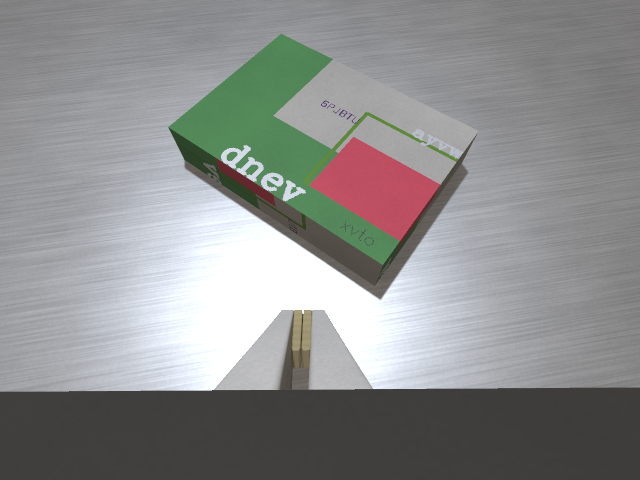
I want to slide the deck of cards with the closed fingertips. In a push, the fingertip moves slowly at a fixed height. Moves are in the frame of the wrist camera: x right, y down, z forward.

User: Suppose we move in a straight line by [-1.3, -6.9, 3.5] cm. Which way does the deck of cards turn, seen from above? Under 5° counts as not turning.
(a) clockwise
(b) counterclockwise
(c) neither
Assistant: a

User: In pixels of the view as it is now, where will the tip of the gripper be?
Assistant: [273, 112]

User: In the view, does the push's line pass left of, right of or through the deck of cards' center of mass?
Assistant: Left of it

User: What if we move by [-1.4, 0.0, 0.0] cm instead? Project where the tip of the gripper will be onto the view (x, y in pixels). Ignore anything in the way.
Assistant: [252, 318]

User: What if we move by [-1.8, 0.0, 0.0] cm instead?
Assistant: [239, 318]

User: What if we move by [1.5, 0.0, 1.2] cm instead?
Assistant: [353, 310]

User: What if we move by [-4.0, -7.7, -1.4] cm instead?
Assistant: [134, 11]
